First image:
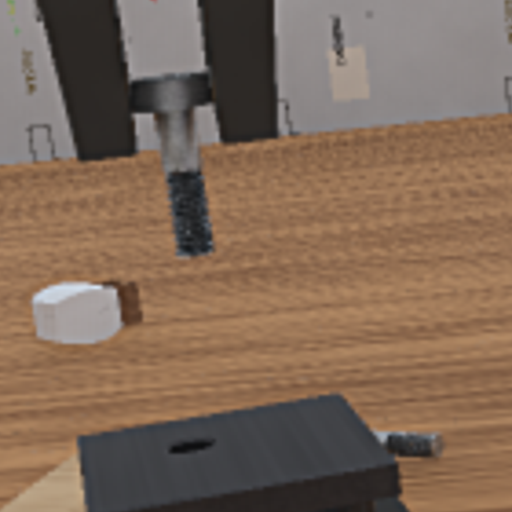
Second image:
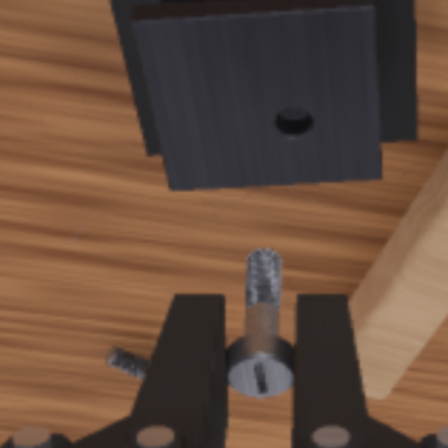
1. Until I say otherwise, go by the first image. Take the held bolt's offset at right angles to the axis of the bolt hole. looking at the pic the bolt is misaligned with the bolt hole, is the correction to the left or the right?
to the left

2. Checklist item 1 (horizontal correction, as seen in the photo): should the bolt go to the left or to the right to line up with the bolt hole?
Left

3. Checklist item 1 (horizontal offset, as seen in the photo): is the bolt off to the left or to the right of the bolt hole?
Right

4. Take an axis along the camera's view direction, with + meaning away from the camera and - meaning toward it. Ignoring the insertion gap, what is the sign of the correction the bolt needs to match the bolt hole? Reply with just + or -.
-

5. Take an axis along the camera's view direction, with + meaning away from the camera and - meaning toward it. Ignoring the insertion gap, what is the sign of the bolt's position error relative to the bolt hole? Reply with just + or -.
+
